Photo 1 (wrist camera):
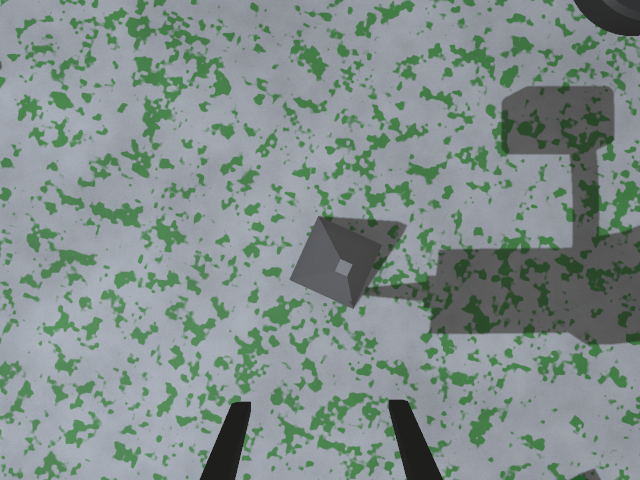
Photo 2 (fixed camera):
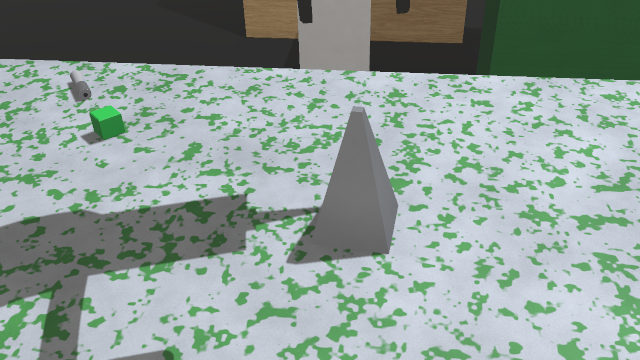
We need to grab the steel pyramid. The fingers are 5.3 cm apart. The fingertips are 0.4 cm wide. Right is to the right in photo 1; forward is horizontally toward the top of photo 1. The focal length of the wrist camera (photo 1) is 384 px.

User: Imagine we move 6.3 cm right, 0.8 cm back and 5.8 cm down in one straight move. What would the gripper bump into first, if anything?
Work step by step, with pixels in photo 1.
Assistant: Path of the gripper's tip: (319, 404) to (437, 375)
Height above the table: 11.6 cm to 5.8 cm
Nothing is in the way.
Answer: Nothing

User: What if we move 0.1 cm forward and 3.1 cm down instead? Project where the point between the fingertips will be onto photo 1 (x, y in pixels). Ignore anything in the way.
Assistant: (319, 376)

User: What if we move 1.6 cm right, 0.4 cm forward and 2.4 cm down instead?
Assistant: (354, 374)
